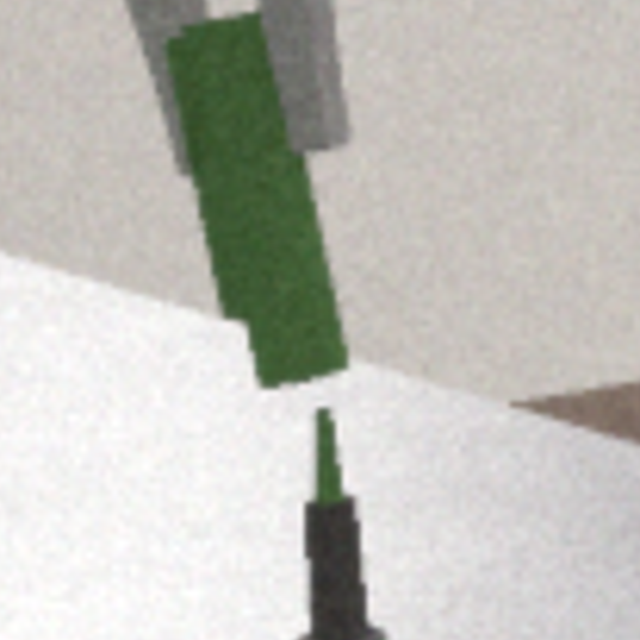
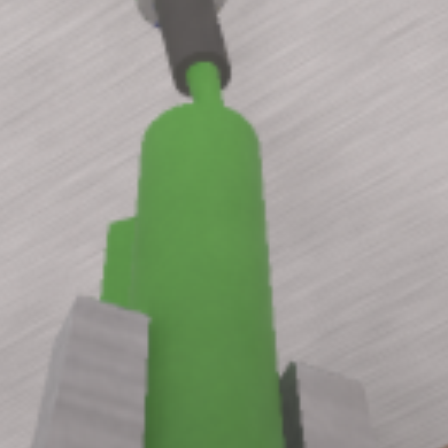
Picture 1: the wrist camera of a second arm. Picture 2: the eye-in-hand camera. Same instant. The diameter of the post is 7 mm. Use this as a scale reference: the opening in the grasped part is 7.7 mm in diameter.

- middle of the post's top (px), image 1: (323, 409)
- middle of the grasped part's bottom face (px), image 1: (304, 378)
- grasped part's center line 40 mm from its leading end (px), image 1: (233, 46)
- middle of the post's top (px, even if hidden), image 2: (218, 140)
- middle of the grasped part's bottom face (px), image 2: (200, 149)
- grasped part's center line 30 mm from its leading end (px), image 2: (200, 420)
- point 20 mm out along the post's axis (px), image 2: (258, 298)
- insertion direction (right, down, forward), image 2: [-0.12, -0.49, 0.86]
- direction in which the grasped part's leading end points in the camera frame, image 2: [0.03, -0.46, 0.89]
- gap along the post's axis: 3 mm
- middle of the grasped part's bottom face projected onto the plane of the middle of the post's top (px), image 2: (195, 125)
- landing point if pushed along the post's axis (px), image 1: (306, 407)

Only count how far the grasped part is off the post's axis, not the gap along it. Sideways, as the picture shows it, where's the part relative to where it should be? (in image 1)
Too far left

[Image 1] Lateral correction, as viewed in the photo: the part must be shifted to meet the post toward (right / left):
Right

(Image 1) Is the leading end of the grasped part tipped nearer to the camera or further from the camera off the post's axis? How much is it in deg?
nearer, 4°

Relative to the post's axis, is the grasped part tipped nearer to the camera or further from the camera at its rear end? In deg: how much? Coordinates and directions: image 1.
further, 4°

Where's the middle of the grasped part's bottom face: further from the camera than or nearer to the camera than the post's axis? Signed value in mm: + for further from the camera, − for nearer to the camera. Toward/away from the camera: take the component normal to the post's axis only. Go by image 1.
3

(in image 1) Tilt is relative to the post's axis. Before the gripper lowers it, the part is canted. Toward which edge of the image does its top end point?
Left

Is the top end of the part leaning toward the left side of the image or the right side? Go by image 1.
Left side
